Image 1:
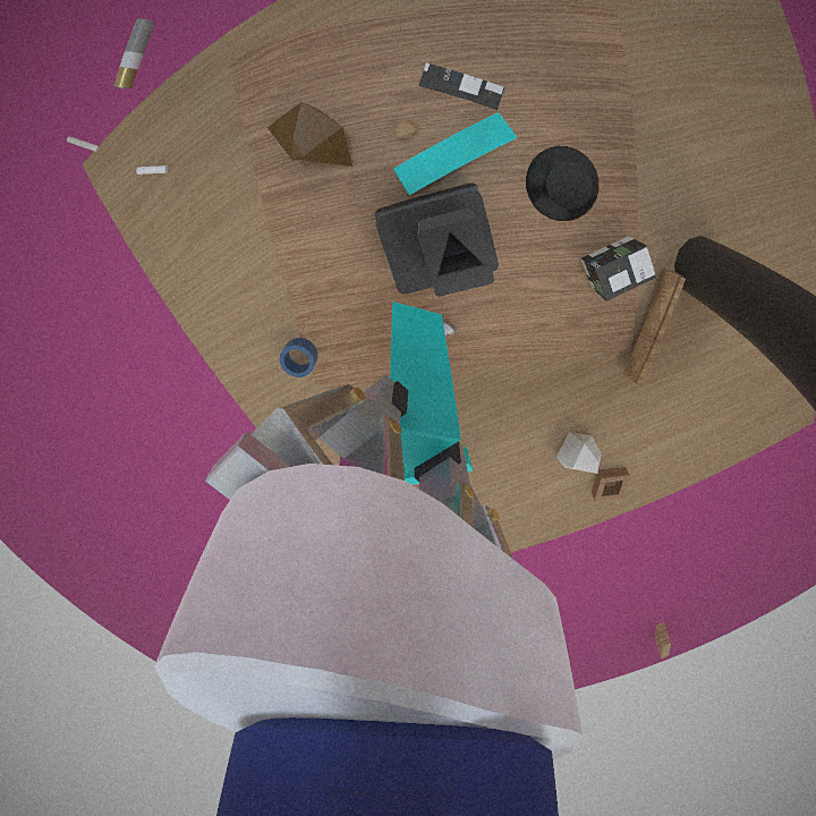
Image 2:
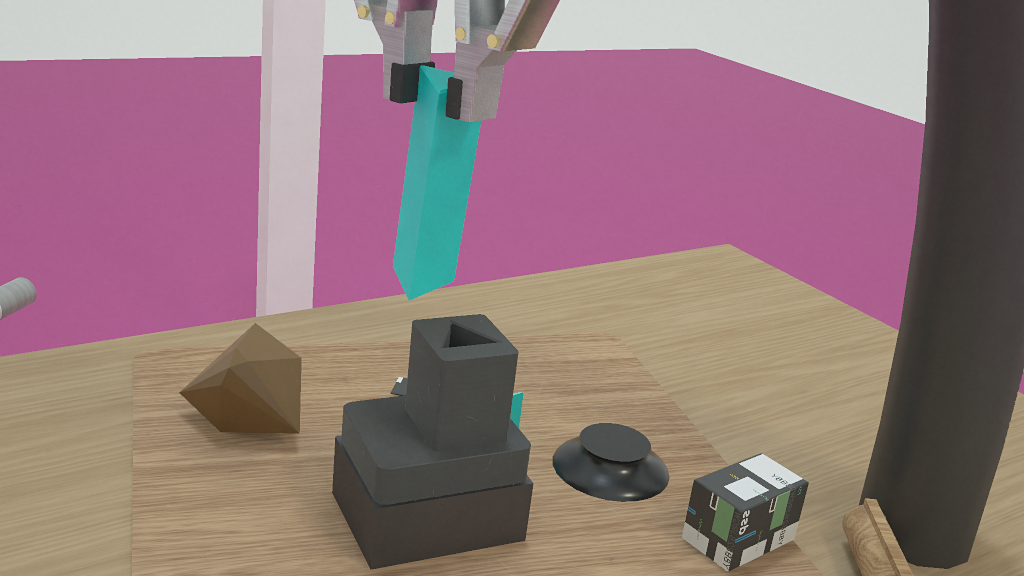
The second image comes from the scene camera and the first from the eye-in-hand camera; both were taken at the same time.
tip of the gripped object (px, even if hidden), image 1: (413, 319)
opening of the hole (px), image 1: (457, 257)
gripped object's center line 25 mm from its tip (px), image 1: (414, 345)
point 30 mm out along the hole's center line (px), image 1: (461, 271)
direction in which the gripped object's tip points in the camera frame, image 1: [-0.02, -0.67, 0.75]
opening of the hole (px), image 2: (464, 336)
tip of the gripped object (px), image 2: (418, 284)
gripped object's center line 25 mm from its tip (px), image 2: (426, 232)
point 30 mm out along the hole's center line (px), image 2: (470, 276)
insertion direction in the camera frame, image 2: [-0.11, 0.91, 0.39]
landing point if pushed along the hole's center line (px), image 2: (411, 360)
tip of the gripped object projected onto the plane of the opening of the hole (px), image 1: (414, 297)

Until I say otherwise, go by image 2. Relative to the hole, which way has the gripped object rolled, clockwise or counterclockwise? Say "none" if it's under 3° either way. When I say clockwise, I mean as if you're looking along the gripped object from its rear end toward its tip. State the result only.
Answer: counterclockwise

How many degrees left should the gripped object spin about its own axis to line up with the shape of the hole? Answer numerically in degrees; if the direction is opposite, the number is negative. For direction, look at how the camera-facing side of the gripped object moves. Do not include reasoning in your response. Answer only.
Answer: 26

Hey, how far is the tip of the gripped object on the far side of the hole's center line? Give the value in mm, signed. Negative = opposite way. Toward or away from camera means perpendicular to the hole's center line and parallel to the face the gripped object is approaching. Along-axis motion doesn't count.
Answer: -28.5

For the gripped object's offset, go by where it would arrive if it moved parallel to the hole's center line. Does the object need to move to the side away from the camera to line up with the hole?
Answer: Yes

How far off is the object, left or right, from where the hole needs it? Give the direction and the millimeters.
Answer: 22.3 mm left

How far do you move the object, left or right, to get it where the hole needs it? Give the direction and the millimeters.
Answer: 22.3 mm right

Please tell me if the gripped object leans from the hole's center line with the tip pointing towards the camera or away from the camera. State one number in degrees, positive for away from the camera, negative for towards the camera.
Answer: 8

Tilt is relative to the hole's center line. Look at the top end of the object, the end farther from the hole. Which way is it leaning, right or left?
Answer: Right

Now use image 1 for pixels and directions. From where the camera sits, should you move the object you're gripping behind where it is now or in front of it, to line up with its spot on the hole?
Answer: In front
